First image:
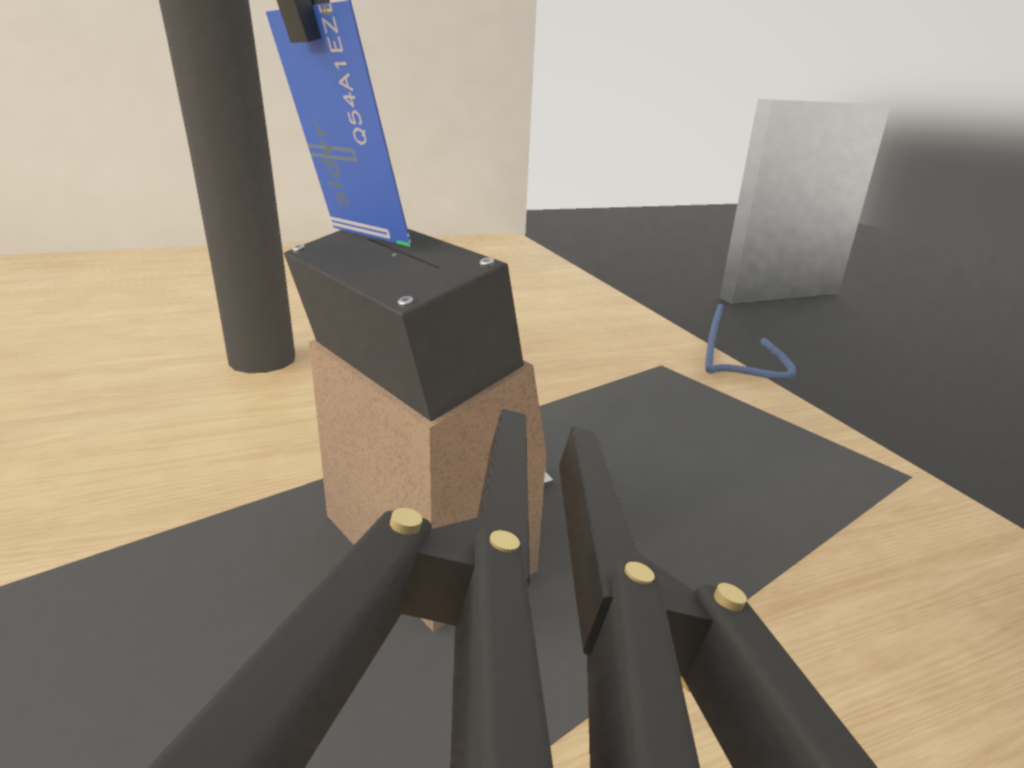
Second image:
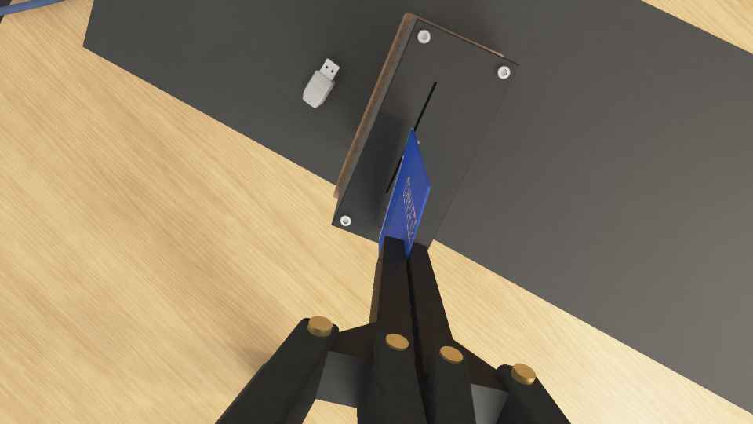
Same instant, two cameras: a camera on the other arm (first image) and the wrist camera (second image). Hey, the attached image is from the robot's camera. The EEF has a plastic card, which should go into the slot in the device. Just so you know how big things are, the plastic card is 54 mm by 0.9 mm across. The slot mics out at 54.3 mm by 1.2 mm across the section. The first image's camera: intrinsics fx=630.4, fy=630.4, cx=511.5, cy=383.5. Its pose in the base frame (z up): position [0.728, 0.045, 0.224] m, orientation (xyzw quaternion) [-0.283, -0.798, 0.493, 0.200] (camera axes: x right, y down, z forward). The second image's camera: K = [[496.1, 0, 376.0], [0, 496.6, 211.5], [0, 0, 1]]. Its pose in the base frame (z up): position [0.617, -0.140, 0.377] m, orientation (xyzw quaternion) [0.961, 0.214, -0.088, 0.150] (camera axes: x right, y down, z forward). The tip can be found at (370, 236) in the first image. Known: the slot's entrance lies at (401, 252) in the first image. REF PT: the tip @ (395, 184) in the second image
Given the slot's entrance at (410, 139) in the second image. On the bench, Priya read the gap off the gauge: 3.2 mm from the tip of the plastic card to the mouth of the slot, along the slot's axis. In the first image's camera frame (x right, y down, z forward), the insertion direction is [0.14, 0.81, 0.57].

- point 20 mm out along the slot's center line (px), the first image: (389, 205)
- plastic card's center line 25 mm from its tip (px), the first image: (354, 178)
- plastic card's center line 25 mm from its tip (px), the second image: (396, 202)
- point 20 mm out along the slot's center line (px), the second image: (412, 150)
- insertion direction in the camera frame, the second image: [0.01, -0.35, 0.94]
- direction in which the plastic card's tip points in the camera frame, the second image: [0.01, -0.35, 0.94]
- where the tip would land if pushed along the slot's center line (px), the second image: (395, 182)
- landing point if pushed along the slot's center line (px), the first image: (372, 243)
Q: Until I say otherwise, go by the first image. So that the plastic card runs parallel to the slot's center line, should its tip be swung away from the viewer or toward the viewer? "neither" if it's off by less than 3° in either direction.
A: neither
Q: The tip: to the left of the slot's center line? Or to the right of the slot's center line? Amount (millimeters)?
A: 10.7 mm left
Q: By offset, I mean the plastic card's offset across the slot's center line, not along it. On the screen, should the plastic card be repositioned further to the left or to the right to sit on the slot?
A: It should be repositioned further to the right.
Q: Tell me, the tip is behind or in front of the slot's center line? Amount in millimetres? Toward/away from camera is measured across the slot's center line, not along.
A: 18.0 mm behind
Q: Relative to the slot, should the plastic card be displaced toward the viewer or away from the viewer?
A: Toward the viewer
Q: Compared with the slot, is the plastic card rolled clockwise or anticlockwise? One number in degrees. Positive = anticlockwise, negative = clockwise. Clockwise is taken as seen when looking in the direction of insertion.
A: 8
